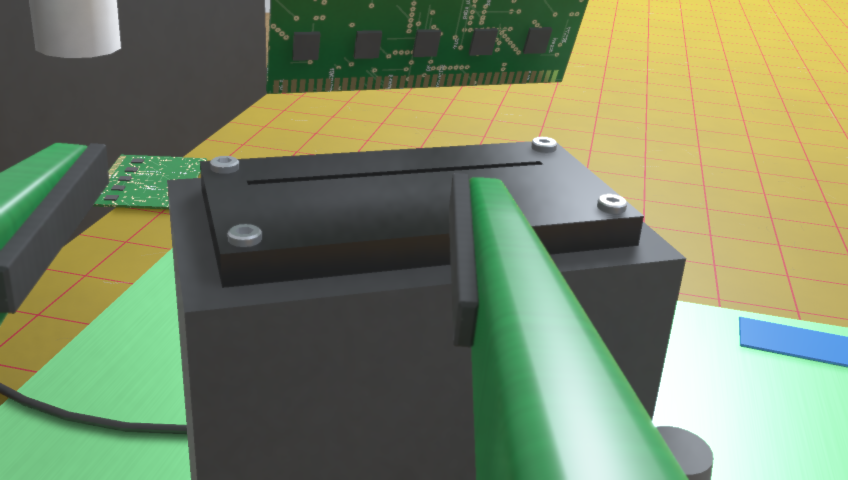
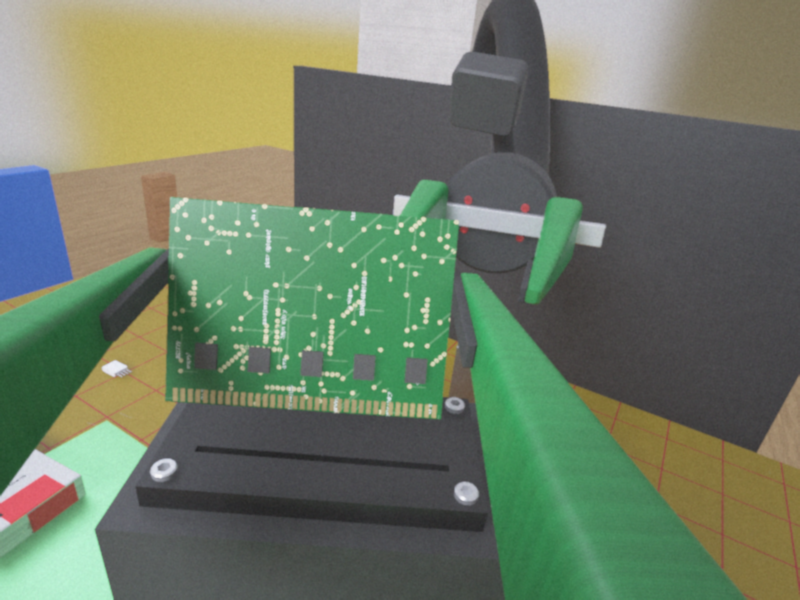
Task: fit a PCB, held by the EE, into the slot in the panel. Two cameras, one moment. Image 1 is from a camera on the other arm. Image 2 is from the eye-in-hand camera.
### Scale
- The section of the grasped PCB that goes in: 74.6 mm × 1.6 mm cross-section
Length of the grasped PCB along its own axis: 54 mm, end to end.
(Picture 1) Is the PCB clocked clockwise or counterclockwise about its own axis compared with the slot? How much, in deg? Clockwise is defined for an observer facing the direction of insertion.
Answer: counterclockwise, 1 deg
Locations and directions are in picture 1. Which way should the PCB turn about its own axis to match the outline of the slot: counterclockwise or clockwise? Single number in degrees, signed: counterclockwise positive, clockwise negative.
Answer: -1
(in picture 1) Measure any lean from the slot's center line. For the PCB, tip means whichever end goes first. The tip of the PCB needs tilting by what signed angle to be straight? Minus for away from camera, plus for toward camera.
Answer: +19°
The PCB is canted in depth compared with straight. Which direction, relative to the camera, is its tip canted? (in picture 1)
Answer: Away from the camera
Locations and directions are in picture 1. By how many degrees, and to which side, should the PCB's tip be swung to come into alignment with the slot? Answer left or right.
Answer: 6 degrees, right
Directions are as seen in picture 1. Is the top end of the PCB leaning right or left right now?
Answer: Right
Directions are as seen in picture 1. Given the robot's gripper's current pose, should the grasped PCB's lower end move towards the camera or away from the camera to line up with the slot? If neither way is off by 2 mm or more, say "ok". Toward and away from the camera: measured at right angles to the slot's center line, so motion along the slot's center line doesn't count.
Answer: towards
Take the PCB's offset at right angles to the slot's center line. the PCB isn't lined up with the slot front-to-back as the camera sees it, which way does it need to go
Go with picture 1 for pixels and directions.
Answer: forward, toward the camera
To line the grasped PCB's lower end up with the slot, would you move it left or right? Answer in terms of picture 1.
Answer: left
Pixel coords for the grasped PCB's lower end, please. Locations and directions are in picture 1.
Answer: [421, 86]
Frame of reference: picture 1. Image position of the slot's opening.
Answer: [401, 172]
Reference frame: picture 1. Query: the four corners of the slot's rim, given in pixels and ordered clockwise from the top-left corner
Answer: [249, 180], [537, 161], [541, 164], [250, 184]
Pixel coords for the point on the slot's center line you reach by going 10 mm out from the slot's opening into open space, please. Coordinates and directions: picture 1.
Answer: [403, 134]
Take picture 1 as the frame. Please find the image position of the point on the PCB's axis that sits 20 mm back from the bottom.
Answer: [435, 15]
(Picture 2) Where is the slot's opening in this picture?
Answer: [323, 458]
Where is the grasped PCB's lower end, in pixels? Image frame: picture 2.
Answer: [304, 409]
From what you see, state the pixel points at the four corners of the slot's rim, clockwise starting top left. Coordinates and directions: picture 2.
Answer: [199, 445], [446, 465], [446, 471], [196, 451]
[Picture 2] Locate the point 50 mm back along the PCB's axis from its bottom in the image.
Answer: [315, 225]
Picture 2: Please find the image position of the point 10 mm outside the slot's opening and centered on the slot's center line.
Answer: [324, 432]
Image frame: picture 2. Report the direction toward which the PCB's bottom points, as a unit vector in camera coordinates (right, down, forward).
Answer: [-0.08, 0.99, 0.12]
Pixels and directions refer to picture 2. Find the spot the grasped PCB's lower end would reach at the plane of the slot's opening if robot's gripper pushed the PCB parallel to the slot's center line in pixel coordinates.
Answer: [304, 465]
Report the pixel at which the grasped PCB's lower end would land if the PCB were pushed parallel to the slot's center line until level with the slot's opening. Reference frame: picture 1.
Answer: [417, 165]
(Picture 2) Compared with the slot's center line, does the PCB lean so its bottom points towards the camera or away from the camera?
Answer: towards
